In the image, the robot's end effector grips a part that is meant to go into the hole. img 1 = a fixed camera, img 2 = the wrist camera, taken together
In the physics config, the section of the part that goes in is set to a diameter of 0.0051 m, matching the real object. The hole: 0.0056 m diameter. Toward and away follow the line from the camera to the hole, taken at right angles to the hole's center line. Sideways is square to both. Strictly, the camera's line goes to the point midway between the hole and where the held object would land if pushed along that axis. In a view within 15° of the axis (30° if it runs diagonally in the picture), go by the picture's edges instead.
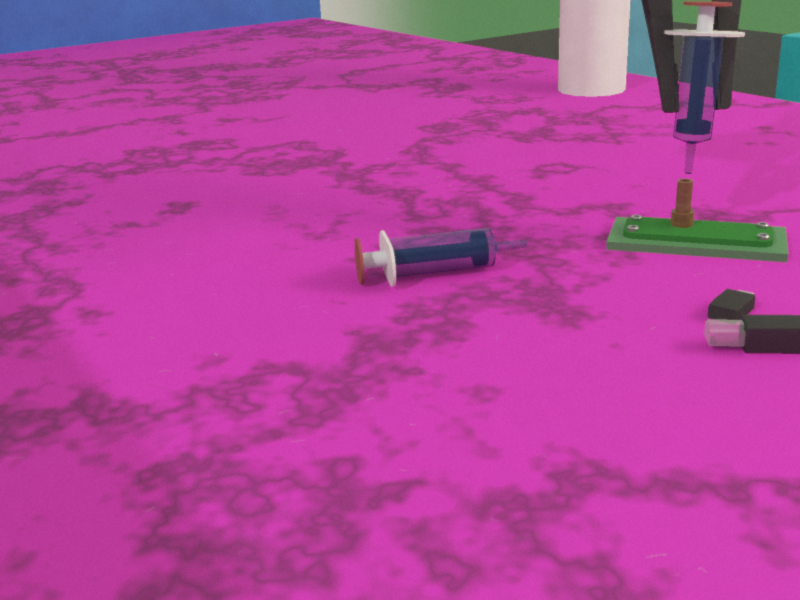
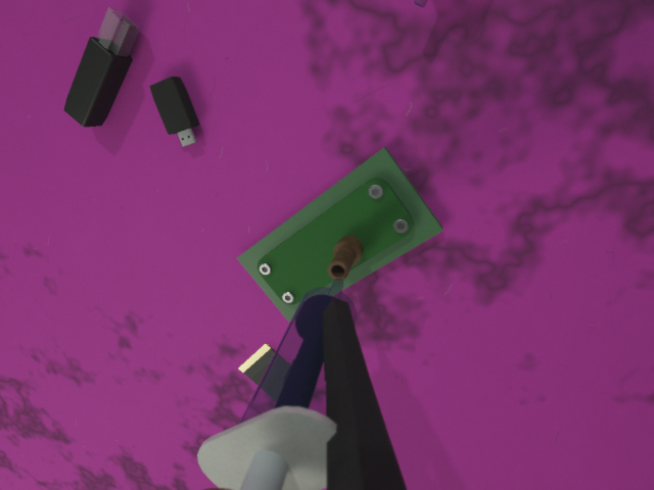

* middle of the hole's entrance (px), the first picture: (685, 180)
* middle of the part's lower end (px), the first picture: (688, 173)
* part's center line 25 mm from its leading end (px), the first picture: (693, 128)
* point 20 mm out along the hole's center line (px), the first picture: (688, 145)
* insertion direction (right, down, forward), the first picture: [0.04, 0.92, 0.40]
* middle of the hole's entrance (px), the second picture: (337, 271)
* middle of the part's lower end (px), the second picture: (338, 282)
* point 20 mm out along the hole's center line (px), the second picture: (325, 294)
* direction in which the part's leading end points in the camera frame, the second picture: [0.22, -0.43, 0.87]
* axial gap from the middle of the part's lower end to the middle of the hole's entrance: 3.4 mm
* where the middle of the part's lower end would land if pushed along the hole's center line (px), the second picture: (340, 278)
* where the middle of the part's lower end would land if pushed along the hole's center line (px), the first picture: (687, 178)
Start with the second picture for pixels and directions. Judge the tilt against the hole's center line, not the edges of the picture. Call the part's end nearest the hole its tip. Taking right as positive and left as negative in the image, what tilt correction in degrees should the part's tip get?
3°
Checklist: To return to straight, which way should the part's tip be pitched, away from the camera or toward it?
The tip should be pitched 4° away from the camera.
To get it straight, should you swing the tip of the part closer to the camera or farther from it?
farther
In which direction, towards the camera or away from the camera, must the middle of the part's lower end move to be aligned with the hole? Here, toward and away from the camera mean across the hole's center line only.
towards
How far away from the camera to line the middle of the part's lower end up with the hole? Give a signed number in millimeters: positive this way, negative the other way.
-2.5
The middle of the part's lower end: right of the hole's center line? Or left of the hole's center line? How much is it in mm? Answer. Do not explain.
2.5 mm right
